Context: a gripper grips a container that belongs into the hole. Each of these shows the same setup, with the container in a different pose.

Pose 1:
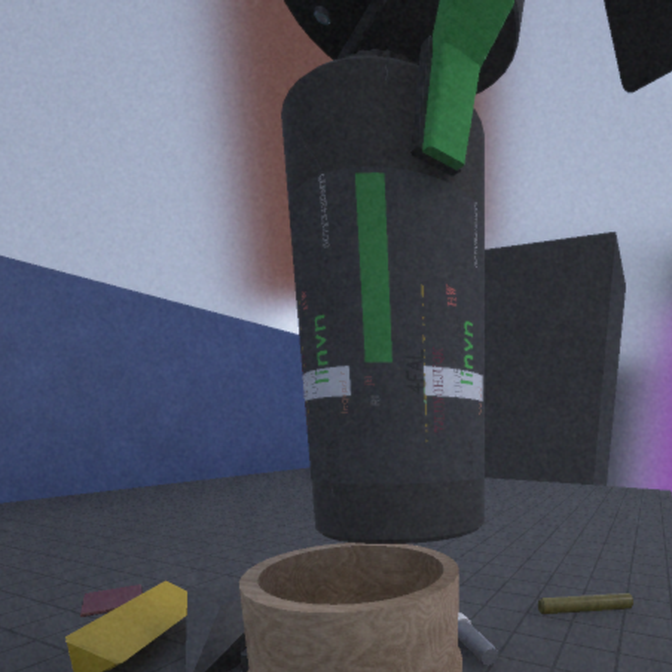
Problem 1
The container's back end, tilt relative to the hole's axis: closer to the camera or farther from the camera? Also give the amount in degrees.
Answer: Farther, 3°
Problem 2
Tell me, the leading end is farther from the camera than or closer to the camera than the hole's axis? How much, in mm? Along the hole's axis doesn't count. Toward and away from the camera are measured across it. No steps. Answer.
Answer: Closer, 5.0 mm

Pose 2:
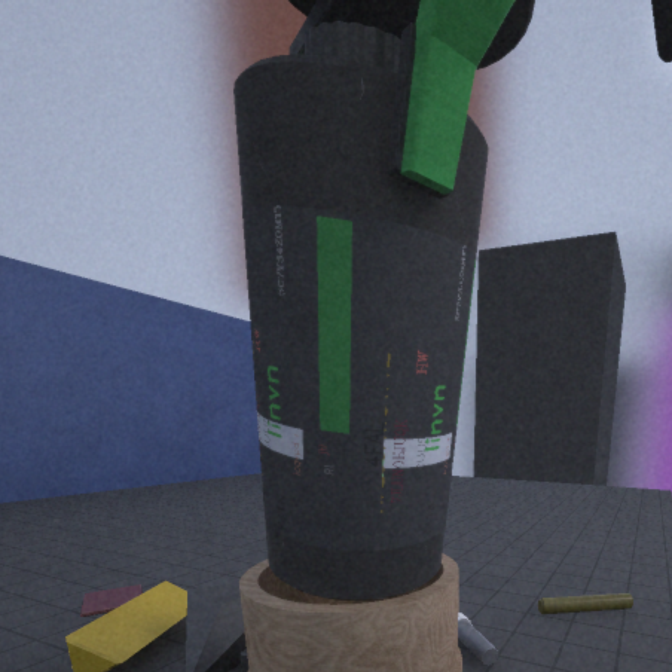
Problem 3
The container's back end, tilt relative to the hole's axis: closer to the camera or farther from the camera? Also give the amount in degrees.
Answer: Closer, 11°
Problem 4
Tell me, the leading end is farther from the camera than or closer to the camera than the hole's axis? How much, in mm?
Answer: Closer, 5.1 mm

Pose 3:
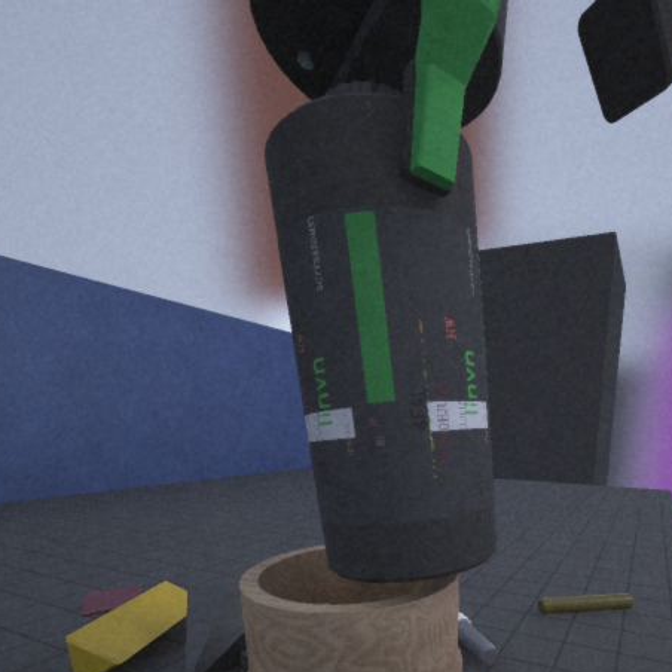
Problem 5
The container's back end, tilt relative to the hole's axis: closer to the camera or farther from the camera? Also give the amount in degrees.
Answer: Farther, 3°
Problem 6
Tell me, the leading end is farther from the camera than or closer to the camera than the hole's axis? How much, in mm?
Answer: Closer, 10.4 mm

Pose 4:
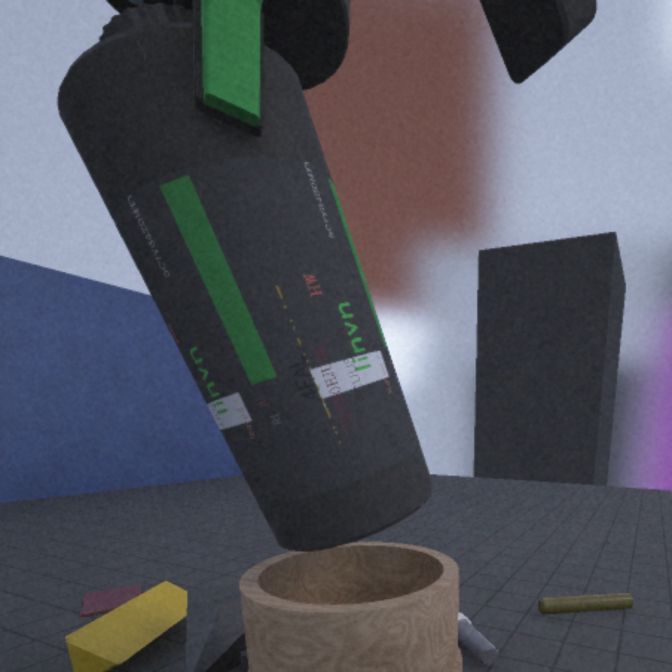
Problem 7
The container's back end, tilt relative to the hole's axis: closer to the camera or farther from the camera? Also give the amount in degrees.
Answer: Closer, 5°
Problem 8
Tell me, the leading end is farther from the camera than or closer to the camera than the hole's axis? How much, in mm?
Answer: Farther, 5.2 mm

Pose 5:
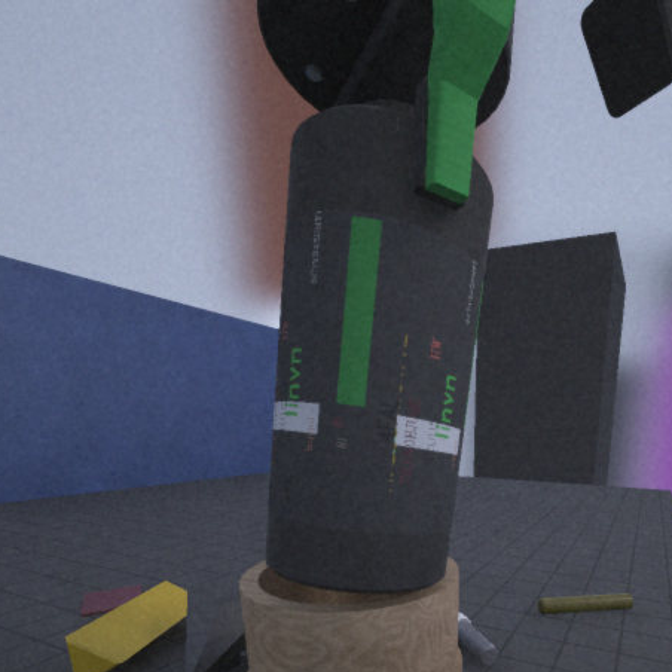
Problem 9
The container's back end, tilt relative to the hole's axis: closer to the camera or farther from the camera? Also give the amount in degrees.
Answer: Farther, 3°
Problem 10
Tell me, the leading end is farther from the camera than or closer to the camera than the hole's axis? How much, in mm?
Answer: Closer, 13.2 mm

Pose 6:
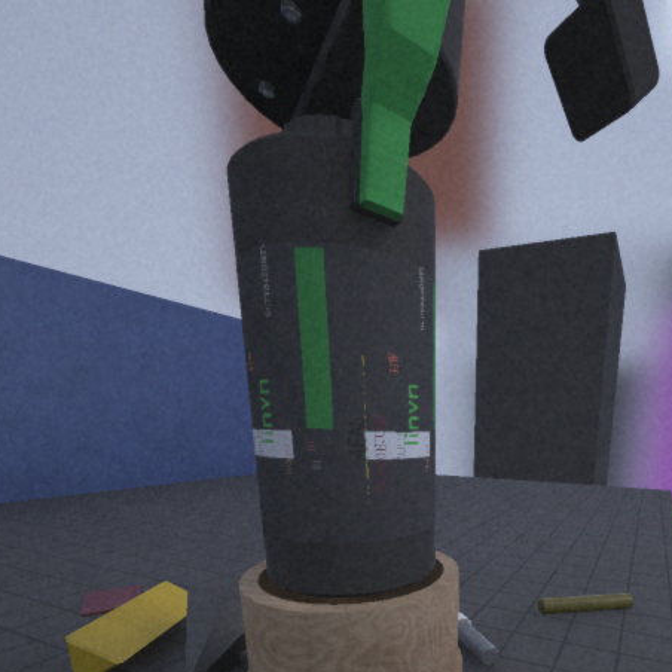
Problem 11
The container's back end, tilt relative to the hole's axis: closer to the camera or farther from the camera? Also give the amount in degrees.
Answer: 0°
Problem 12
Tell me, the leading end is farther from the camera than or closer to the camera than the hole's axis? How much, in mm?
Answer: 0.0 mm

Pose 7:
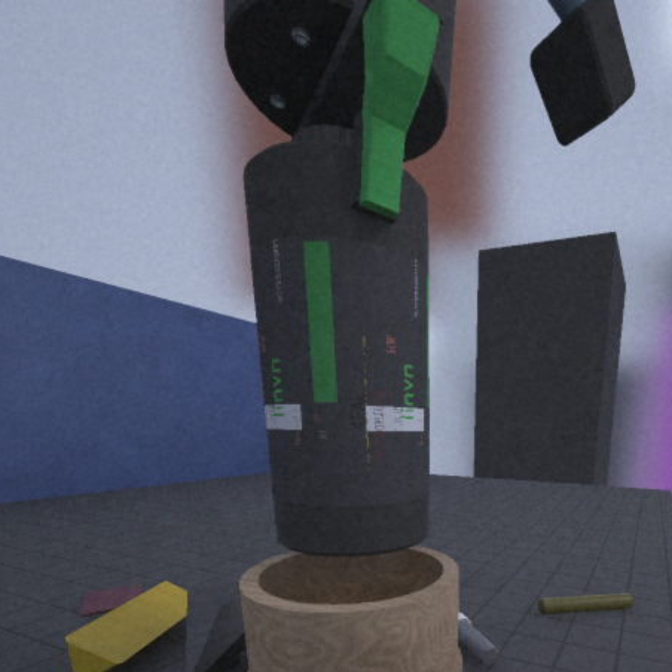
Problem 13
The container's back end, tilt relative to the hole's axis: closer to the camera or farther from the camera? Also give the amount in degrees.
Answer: 0°
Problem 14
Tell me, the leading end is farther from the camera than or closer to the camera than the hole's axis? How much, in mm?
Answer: Farther, 19.9 mm

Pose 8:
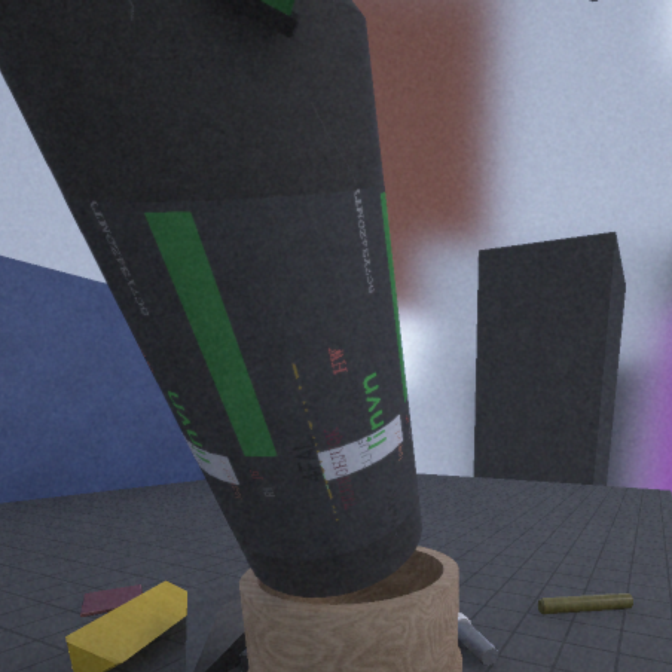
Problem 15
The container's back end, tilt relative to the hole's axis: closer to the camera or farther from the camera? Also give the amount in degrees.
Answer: Closer, 27°
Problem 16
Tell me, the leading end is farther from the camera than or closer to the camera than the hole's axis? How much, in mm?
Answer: Closer, 3.8 mm
